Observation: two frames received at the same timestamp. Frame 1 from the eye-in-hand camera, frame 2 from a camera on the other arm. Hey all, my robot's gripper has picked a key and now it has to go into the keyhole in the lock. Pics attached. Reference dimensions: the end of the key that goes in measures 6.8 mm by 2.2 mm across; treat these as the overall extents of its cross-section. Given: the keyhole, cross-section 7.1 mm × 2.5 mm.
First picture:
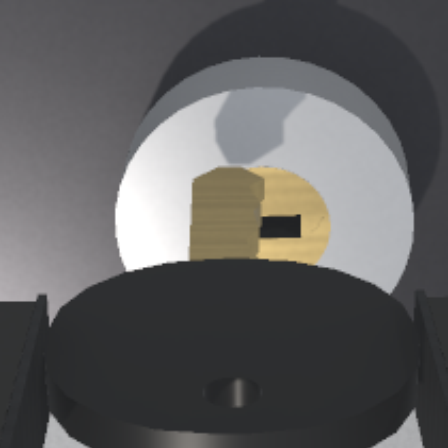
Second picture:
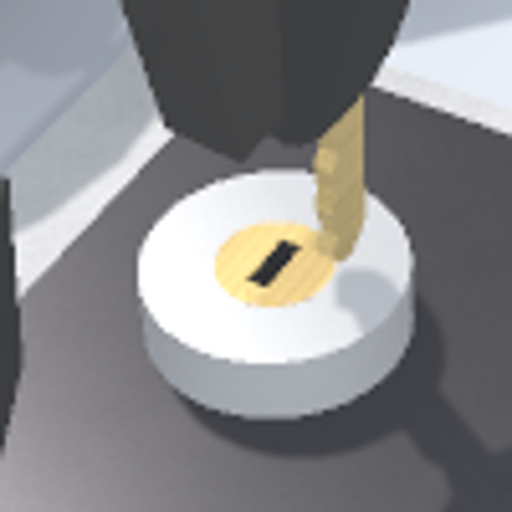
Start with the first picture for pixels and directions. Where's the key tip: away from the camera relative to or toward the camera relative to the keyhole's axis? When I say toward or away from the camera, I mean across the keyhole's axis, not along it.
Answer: toward
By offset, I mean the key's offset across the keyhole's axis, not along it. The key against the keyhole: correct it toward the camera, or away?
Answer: away
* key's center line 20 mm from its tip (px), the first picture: (231, 268)
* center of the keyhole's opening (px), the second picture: (274, 263)
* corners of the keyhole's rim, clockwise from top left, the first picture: (226, 217), (300, 214), (301, 237), (228, 239)
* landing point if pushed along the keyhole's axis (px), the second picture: (340, 267)
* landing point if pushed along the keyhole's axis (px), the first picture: (230, 168)
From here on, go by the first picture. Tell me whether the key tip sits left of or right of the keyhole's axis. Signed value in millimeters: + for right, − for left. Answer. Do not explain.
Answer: -3.6
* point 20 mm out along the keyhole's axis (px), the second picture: (263, 121)
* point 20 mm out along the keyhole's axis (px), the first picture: (259, 331)
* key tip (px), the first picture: (230, 177)
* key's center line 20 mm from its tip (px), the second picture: (334, 117)
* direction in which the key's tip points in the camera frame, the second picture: [0.01, 0.70, 0.72]
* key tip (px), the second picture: (339, 253)
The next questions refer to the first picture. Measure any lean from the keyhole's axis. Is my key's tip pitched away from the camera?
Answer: Yes.
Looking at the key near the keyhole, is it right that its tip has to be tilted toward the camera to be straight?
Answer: Yes
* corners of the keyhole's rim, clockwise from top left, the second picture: (282, 239), (302, 246), (266, 288), (246, 280)
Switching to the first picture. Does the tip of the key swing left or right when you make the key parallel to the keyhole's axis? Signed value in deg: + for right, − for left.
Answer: 2
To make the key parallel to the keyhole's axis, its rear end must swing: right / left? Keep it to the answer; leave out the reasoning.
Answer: left
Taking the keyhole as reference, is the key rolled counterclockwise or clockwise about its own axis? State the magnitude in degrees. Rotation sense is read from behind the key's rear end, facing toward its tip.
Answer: 3° clockwise
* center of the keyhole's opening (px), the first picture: (264, 227)
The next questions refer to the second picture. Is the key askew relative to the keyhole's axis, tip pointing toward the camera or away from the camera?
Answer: away
